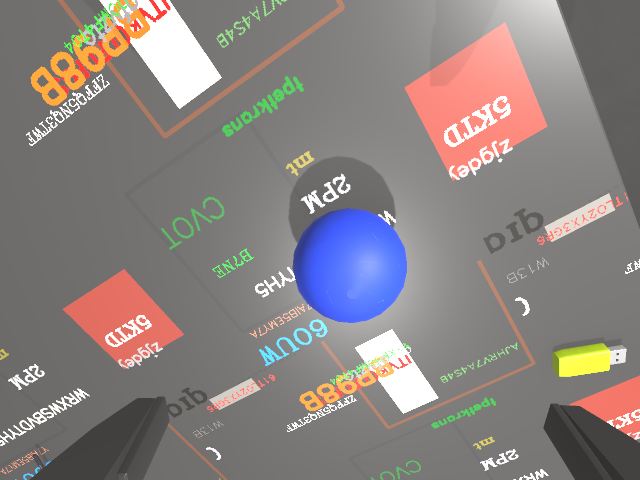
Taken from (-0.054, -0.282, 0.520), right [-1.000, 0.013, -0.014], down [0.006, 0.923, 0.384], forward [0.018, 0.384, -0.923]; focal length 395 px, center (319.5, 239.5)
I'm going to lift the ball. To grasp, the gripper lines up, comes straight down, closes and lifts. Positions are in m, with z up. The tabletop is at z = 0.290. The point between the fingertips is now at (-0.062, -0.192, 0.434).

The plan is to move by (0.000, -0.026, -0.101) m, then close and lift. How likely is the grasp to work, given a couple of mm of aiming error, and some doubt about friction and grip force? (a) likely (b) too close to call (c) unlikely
c

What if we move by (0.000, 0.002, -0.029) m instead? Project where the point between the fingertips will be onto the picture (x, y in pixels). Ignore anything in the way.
(350, 352)

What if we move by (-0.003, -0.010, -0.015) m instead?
(362, 349)
